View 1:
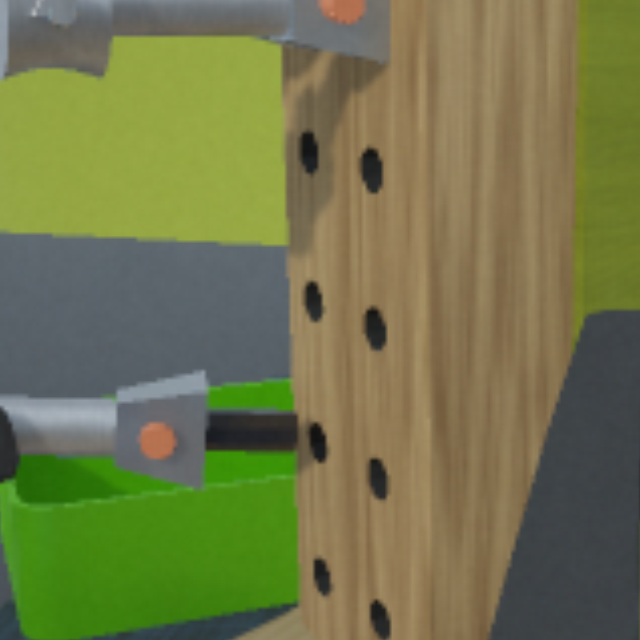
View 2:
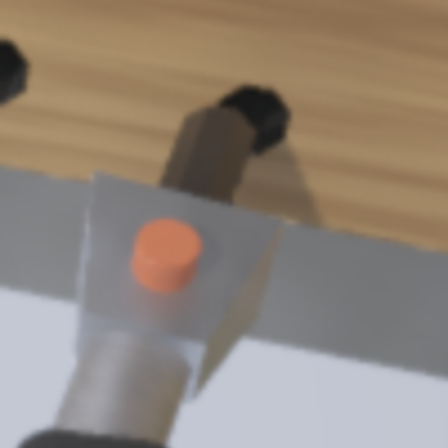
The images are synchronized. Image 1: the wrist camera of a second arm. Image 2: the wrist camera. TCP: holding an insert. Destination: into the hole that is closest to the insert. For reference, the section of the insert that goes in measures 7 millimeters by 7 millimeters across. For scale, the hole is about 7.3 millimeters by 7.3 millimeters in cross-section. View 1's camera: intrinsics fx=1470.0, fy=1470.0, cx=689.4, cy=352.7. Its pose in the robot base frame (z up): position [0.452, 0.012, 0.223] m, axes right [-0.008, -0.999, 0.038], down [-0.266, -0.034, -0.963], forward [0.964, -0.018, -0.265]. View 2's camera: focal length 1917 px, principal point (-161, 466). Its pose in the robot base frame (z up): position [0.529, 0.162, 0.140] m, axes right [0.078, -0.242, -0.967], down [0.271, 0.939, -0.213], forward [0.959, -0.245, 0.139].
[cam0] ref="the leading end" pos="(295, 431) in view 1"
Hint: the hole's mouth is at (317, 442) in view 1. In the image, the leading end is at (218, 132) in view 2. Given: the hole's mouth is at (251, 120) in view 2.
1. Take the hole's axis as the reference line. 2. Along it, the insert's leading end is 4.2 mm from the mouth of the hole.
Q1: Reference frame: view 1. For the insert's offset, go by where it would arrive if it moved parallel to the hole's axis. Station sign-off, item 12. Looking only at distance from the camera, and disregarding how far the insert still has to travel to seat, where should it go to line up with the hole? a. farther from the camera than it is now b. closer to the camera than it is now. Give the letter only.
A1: a
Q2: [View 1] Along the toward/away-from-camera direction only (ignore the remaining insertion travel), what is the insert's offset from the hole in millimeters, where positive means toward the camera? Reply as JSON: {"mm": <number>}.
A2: {"mm": 1.0}
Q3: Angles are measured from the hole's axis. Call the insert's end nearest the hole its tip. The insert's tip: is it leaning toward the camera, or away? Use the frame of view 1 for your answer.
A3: toward
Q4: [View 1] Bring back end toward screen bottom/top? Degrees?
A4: Toward screen bottom, 11.9°
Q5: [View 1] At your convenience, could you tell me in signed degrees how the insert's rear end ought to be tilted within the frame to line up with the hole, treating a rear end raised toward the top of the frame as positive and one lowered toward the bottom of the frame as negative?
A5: -11.9°
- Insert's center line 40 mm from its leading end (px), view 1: (51, 426)
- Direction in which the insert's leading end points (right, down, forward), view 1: [0.93, 0.04, 0.37]
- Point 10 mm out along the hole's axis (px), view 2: (244, 163)
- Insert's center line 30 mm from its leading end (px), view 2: (137, 358)
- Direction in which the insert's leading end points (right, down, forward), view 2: [0.35, -0.77, 0.54]
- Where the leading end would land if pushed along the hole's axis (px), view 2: (221, 114)
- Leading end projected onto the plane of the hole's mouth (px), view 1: (317, 427)
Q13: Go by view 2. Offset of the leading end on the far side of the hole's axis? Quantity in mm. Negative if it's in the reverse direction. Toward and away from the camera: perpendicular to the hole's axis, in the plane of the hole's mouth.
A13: -0.1
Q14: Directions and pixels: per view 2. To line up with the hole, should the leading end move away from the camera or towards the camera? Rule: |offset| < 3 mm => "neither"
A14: neither
